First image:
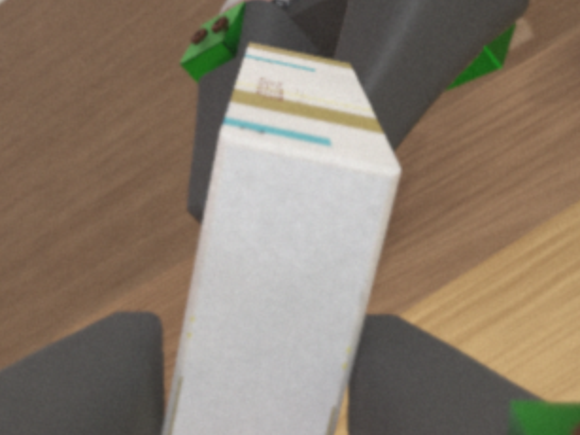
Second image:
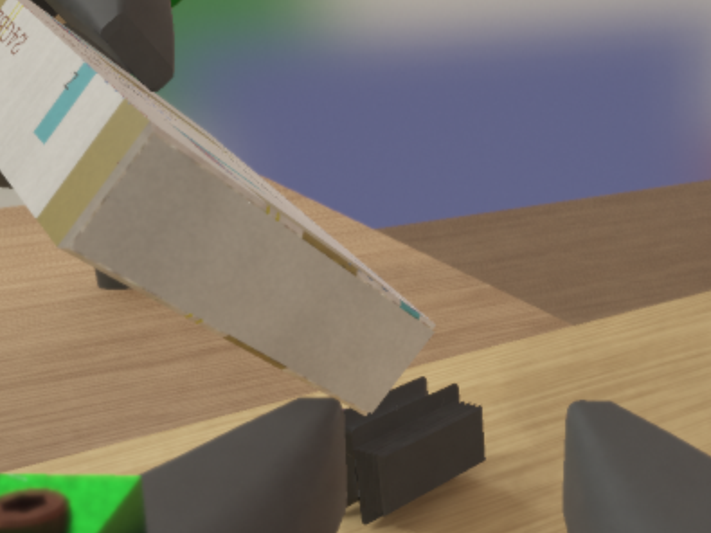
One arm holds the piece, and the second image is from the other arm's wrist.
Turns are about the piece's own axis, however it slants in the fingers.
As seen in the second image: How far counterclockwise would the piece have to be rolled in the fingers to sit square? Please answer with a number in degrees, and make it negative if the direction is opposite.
-11.2
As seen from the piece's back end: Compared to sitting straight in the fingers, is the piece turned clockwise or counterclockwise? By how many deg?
Clockwise, 11.2°
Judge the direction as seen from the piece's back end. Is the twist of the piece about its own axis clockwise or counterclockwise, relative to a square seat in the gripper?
Clockwise
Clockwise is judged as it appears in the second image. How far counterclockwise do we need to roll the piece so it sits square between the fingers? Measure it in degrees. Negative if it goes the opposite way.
-11.2
